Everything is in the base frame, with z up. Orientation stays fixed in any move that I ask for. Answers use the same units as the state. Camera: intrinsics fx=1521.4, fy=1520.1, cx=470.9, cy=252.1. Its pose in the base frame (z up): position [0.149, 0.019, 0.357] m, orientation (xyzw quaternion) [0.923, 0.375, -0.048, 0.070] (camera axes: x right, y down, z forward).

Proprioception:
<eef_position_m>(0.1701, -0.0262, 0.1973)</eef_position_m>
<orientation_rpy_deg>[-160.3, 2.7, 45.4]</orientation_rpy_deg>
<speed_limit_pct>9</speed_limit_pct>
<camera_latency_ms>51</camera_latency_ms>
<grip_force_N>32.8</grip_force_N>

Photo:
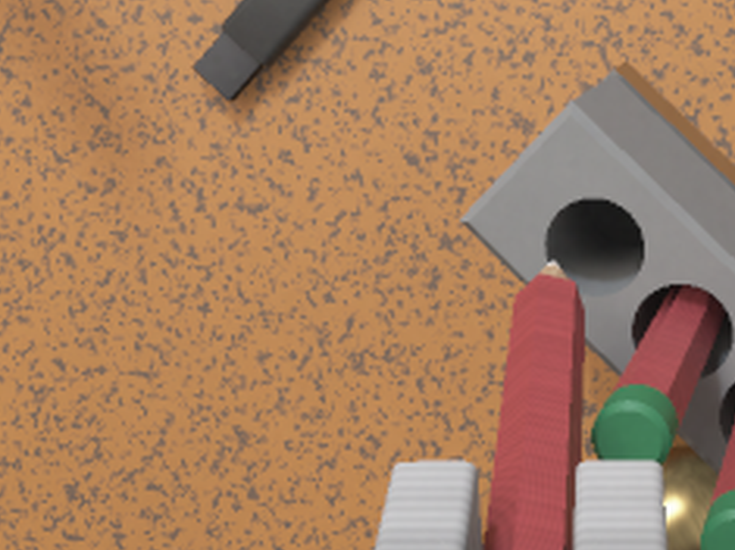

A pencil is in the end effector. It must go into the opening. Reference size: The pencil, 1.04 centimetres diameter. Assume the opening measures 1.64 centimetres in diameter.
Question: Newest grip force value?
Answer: 32.8 N
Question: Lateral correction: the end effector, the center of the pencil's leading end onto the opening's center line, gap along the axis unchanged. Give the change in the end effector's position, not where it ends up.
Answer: (0.0030, 0.0012, 0.0002)
